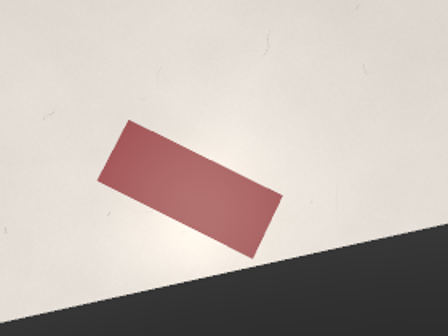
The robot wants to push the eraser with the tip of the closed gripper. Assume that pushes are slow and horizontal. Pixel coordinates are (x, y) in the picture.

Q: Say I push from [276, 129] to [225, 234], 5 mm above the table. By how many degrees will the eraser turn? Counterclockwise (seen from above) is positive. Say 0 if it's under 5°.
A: -46
